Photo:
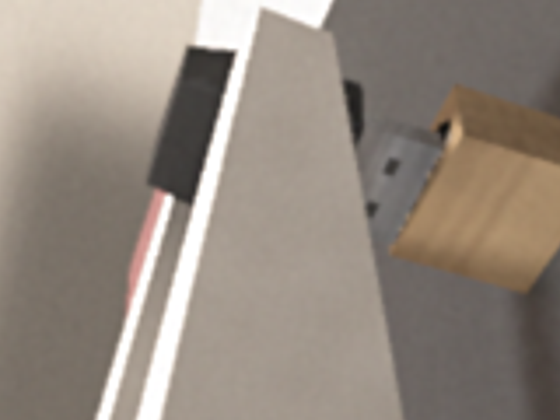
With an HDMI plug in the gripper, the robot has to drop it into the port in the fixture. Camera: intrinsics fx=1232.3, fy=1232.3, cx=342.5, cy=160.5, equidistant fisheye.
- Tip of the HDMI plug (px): (417, 185)
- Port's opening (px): (422, 170)
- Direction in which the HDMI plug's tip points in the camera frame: [0.94, 0.26, 0.21]
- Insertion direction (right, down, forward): [0.93, 0.28, 0.25]
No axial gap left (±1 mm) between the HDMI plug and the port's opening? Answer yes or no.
Yes
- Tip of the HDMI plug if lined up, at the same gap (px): (418, 169)
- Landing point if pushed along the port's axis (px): (421, 186)
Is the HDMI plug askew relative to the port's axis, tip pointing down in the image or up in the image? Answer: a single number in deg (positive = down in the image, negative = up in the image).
-1
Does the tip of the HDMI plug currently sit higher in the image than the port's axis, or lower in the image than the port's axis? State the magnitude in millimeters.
Lower, 1.7 mm
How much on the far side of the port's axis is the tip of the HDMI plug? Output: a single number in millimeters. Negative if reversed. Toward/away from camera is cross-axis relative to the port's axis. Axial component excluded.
-1.2
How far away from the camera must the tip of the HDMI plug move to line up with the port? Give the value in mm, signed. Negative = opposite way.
1.2
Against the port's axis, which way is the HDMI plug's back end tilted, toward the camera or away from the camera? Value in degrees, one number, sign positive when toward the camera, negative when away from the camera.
-2
